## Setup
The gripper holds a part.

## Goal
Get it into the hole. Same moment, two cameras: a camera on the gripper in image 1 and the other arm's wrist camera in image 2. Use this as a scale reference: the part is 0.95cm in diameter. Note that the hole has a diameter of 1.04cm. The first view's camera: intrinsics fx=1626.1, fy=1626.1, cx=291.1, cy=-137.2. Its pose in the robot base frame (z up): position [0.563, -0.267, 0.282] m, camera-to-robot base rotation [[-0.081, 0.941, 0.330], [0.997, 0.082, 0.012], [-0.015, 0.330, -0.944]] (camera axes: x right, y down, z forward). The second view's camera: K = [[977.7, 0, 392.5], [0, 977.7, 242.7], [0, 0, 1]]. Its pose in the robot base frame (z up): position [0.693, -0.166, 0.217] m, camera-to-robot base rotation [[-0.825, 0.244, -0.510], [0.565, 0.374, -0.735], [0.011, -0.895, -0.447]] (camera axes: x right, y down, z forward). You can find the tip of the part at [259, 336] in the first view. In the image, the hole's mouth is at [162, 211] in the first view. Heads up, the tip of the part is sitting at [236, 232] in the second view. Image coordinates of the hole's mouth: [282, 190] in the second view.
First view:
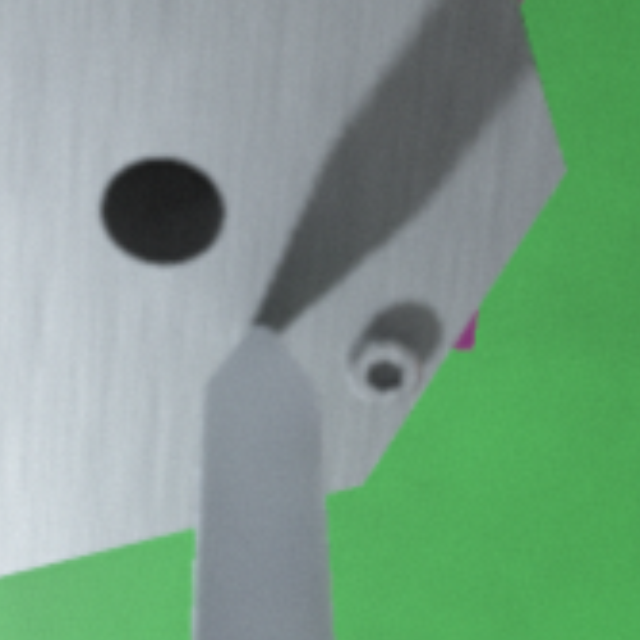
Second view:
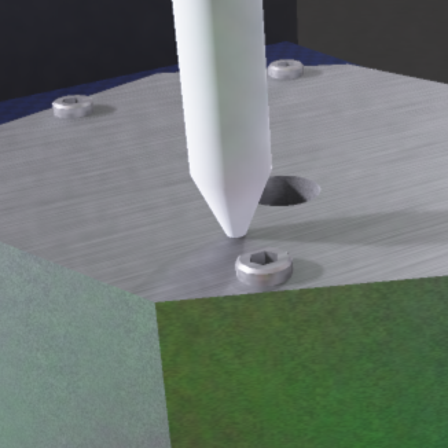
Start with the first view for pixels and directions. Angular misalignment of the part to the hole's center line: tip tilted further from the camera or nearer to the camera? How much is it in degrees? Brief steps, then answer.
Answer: If it were straight, the part would be seen about 36° from end-on
It's seen about 37° from end-on
Its back end leans 37 - 36 = 1° further from the camera, so its tip points nearer to the camera
So: nearer, 1 deg
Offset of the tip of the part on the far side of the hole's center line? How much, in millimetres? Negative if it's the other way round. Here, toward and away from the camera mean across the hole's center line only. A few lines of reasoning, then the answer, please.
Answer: The first view: tip at [259, 336], hole at [162, 211]
The second view: tip at [236, 232], hole at [282, 190]
Let g be the gap along the axis, d the offset away from the first view's camera, and s the offset to the right in the first view
s ≈ 9.2 mm
In the first view it looks 8.9 mm out along the axis: 0.53 g + 0.85 d - 0.05 s = 8.9
In the second view it looks -5.0 mm out along the axis: 0.92 g - 0.17 d - 0.36 s = -5.0
Solving: g = 0.2 mm, d = 10.9 mm
So: 10.9
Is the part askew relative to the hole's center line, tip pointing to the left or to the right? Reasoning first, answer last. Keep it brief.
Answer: Tip at [259, 336]
30 mm back along its center line: [262, 616]
If it were straight, that would be at [244, 604]
The difference has a component of 19.3 px to the right
At about 14.77 px/mm, that's 19.3 / 14.77 = 1.3 mm
Its back end leans asin(1.3 / 30) = 2° that way, so its tip points to the left
So: left
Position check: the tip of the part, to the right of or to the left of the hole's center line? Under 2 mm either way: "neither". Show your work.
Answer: Tip at [259, 336], hole at [162, 211]
Gap along the axis ≈ 0.2 mm
Pushed straight in, it lands at [260, 334]
Its miss has a component of 110.1 px to the right
Scale that way ≈ 11.92 px/mm
Offset = 110.1 / 11.92 = 9.2 mm
So: right
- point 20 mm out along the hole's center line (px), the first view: [137, 361]
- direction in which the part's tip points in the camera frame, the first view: [-0.02, -0.36, 0.93]
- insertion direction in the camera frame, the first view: [0.02, -0.33, 0.94]
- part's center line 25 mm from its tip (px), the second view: [220, 34]
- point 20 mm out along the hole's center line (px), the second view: [275, 44]
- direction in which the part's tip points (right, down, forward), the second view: [-0.01, 0.87, 0.49]
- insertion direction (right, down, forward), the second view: [-0.01, 0.89, 0.45]
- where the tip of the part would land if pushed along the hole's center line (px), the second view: [236, 234]
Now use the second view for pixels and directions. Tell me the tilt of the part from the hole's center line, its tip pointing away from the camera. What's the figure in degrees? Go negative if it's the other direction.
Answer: 3
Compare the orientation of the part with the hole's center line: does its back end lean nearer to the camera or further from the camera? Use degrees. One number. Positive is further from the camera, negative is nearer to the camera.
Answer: -3
